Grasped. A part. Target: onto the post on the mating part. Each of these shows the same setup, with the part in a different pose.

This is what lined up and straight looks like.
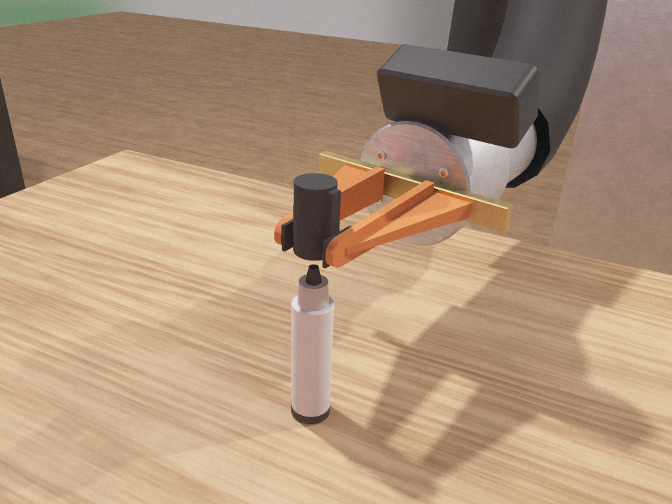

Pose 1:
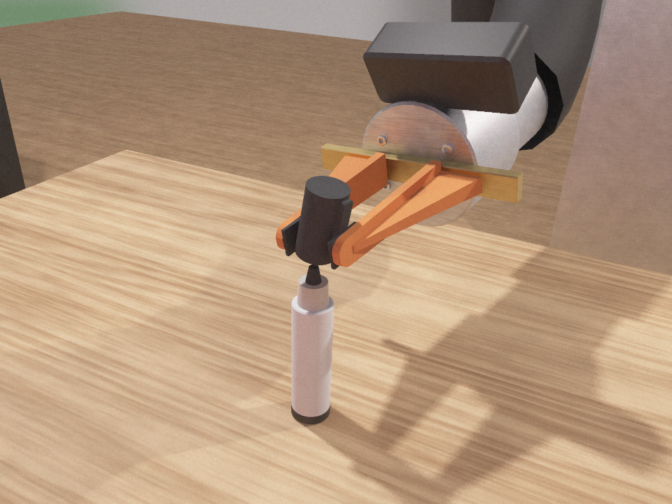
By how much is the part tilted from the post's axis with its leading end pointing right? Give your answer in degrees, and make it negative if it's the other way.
-8
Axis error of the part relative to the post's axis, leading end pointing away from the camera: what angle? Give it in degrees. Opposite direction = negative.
+7
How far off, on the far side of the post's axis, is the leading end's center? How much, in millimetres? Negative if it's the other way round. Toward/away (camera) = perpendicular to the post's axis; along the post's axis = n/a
-3.8
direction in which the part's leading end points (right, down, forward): [-0.17, 0.81, 0.57]

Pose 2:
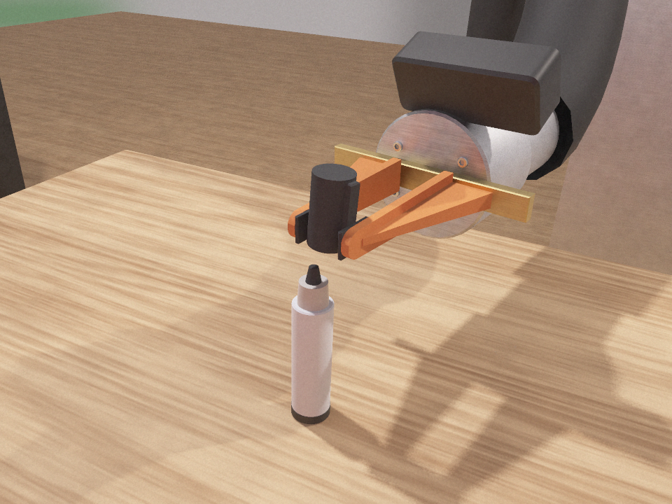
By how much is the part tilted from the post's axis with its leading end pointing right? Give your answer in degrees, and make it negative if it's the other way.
-3
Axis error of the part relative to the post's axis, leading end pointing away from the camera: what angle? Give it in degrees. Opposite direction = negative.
+1
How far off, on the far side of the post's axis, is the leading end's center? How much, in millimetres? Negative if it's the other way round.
-4.1
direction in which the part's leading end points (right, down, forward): [-0.09, 0.87, 0.49]

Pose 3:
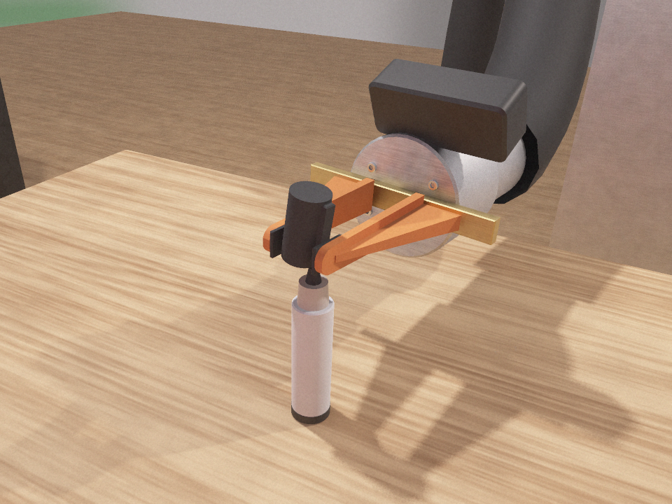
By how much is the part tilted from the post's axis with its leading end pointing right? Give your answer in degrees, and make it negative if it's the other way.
-7
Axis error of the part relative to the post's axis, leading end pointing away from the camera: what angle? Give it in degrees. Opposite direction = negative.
+5
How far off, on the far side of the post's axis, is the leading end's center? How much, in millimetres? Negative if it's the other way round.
+0.9
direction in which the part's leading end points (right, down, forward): [-0.15, 0.82, 0.55]
